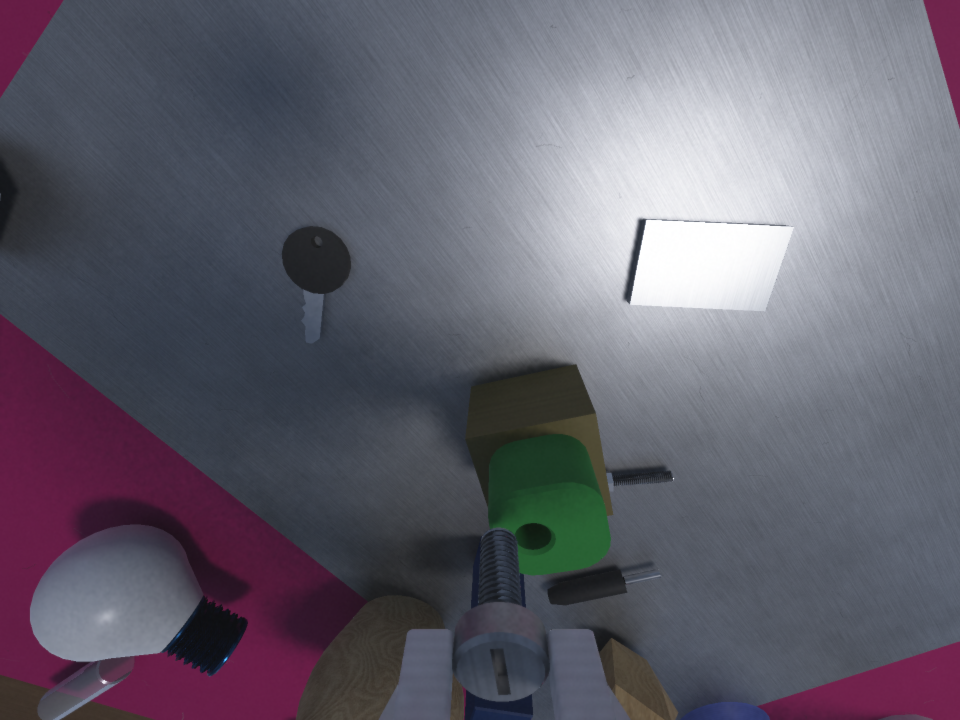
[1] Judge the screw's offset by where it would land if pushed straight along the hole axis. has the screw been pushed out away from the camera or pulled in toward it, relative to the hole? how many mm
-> pulled in toward the camera, 9 mm
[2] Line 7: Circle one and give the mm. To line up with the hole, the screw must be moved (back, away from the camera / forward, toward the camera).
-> Back, away from the camera, 9 mm
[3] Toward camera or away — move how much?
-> 9 mm away from the camera.
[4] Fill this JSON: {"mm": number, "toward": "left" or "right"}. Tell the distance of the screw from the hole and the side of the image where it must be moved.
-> {"mm": 10, "toward": "right"}
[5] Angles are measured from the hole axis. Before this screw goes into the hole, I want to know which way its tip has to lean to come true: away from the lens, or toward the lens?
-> Toward the lens
